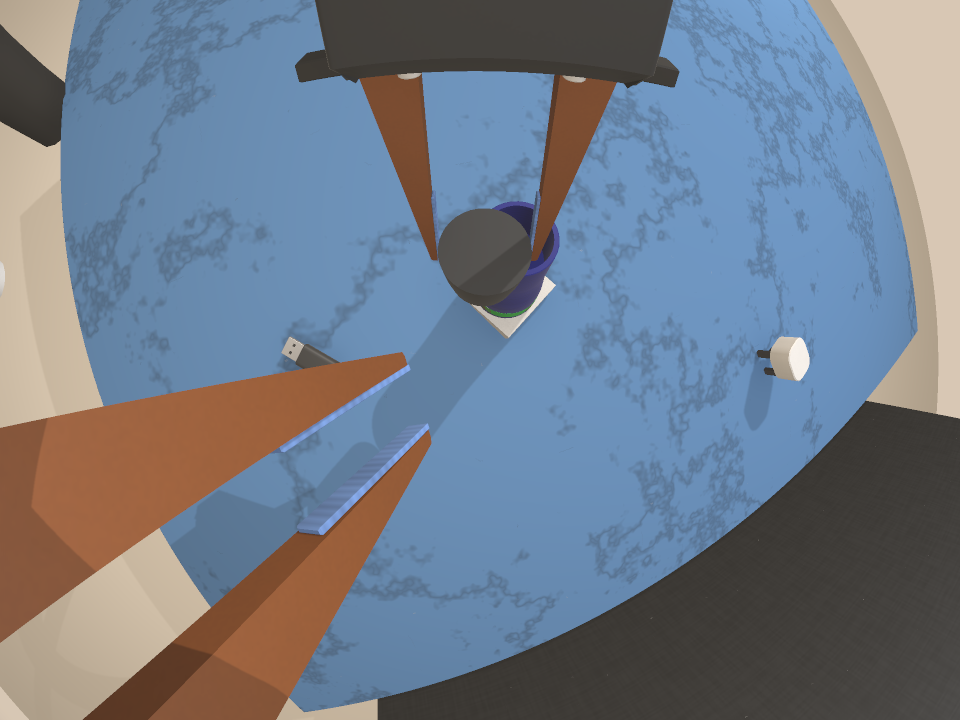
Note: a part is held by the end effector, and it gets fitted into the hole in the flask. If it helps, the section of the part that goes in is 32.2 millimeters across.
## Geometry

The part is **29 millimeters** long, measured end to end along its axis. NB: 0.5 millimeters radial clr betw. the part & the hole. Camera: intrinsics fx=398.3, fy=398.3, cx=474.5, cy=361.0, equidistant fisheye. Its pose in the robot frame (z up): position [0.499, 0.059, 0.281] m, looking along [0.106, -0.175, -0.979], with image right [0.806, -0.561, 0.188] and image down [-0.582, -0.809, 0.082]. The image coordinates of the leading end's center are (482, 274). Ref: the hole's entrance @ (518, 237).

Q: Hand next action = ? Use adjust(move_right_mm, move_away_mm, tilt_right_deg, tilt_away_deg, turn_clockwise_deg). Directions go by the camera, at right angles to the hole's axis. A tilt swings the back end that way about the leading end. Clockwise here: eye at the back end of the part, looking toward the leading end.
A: adjust(12.8, 22.8, 0, 0, 0)

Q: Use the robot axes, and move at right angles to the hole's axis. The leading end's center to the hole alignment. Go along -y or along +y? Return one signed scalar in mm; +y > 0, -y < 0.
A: 6.4

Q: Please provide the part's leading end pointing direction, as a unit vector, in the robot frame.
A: [0.05, -0.24, -0.97]

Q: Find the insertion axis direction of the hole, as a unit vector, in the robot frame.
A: [0.05, -0.25, -0.97]

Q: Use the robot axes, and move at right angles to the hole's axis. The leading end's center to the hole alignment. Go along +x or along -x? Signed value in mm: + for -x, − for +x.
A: -25.4

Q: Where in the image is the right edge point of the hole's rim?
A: (553, 244)

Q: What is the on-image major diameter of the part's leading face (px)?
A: 66 px

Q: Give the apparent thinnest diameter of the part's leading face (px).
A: 63 px

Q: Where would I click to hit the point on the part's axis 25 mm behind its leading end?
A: (484, 254)

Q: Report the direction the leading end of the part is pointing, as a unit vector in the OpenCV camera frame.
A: [-0.01, 0.08, 1.00]

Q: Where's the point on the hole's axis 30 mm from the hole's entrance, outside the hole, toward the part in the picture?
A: (526, 207)

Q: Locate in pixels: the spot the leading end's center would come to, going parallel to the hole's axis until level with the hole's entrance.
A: (482, 277)

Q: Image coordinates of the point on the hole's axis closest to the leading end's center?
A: (520, 232)

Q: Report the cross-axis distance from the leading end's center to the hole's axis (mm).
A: 26.2 mm
